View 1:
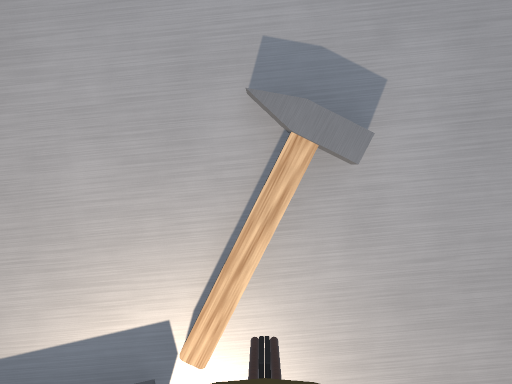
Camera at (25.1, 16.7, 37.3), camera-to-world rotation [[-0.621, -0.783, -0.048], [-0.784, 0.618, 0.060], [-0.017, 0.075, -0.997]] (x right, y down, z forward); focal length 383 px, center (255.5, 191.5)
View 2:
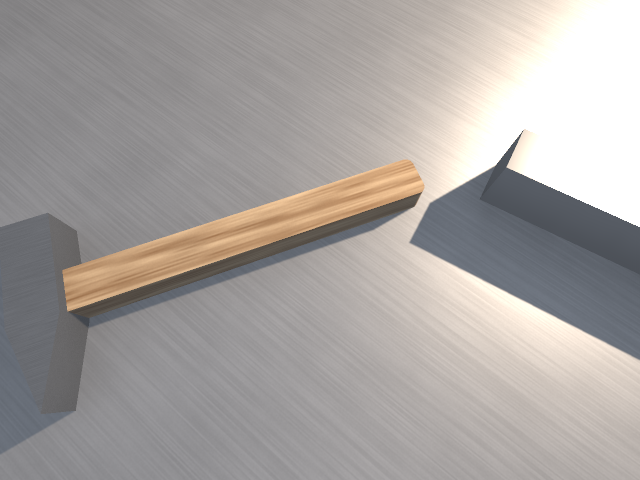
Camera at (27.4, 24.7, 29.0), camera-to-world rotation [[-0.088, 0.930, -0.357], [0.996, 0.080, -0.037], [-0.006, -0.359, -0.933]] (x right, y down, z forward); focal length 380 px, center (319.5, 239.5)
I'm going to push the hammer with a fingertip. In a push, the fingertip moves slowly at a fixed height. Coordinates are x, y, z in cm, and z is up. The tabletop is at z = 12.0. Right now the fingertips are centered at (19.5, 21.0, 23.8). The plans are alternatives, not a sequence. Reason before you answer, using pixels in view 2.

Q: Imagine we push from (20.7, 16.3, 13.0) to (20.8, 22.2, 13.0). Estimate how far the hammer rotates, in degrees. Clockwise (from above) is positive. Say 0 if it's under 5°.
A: Center of mass: (72, 287)
Path: (154, 214) to (279, 226)
Looking along the push, its line passes 3.8 cm left of the center of mass.
Pushing on the left turns it clockwise.
Answer: 11

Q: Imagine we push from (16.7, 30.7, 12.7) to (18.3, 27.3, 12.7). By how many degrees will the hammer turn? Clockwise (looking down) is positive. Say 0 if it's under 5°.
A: Center of mass: (72, 287)
Path: (461, 165) to (392, 188)
Looking along the push, its line passes 0.2 cm left of the center of mass.
That leaves almost no lever to turn it.
Answer: 0
